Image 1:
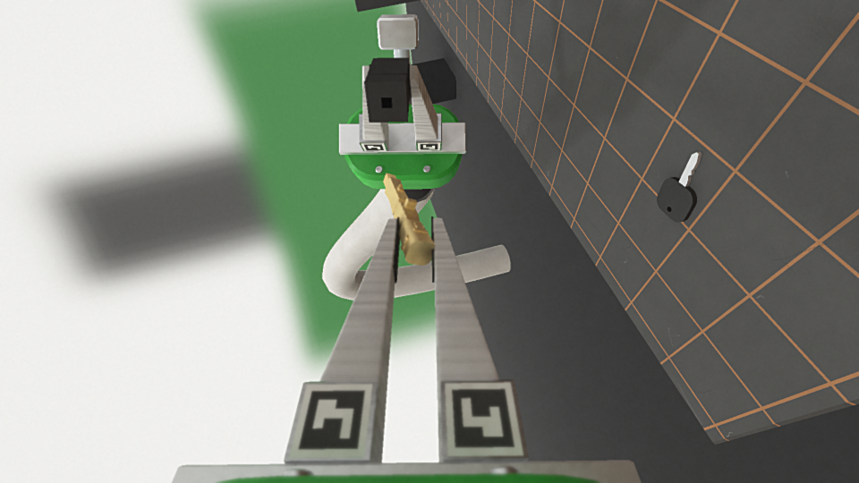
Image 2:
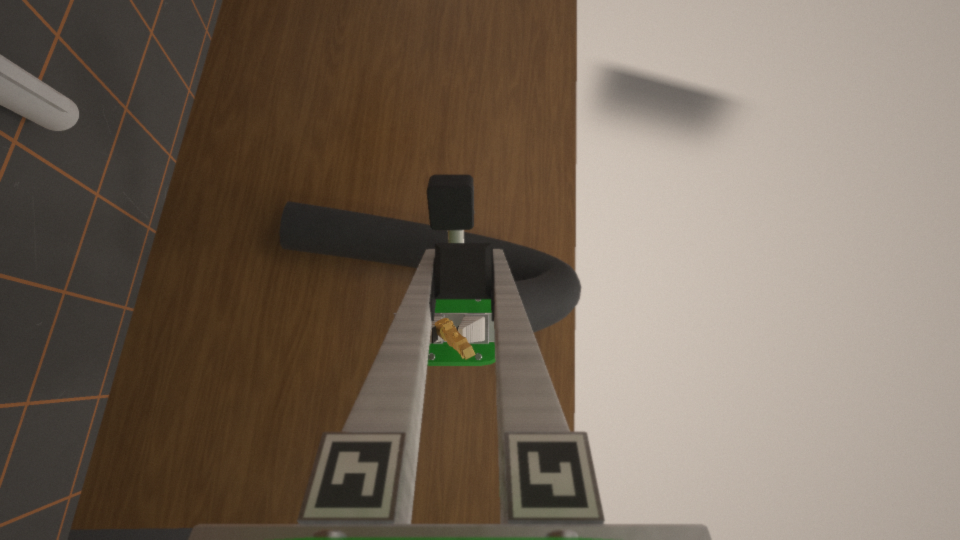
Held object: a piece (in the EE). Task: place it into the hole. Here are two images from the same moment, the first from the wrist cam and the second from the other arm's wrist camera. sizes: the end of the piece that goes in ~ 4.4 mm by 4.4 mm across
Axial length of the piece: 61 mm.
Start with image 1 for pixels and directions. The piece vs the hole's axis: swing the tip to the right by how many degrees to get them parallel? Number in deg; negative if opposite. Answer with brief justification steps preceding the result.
Tip at [389, 178]
50 mm back along its center line: [413, 236]
If it were straight, that would be at [379, 251]
The difference has a component of 31.1 px to the right
At about 2.74 px/mm, that's 31.1 / 2.74 = 11.4 mm
Its rear end leans asin(11.4 / 50) = 13° that way, so its tip points to the left
=> 13
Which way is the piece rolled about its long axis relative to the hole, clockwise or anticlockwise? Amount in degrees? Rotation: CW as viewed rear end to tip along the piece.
Clockwise, 24°
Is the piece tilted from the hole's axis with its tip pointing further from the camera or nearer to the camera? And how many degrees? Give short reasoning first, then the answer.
Tip at [389, 178]
50 mm back along its center line: [413, 236]
If it were straight, that would be at [379, 251]
The difference has a component of 16.3 px nearer to the camera
At about 2.04 px/mm, that's 16.3 / 2.04 = 8.0 mm
Its rear end leans asin(8.0 / 50) = 9° that way, so its tip points further from the camera
=> Further, 9°
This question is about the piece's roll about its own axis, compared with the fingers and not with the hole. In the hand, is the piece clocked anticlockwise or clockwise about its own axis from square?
Clockwise
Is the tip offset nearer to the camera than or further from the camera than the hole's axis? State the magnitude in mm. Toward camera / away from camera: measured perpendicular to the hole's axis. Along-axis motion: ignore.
Further, 30.5 mm
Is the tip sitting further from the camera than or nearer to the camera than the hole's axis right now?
Further
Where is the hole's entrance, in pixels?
[386, 102]
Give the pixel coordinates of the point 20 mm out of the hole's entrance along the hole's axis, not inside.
[382, 122]
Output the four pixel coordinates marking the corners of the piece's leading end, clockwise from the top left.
[386, 172], [395, 175], [391, 183], [383, 181]
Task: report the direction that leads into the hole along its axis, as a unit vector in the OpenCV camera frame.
[-0.01, -0.67, 0.75]
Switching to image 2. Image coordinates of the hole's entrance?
[466, 276]
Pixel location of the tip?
[468, 352]
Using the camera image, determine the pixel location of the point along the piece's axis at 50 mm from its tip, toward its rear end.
[447, 330]
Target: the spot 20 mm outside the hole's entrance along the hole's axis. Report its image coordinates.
[467, 279]
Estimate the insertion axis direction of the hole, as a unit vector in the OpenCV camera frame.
[0.00, -0.07, -1.00]
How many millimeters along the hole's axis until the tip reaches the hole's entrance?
11.0 mm
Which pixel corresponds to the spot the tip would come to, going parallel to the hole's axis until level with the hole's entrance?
[468, 356]
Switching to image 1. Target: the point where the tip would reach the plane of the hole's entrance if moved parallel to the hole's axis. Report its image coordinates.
[390, 166]
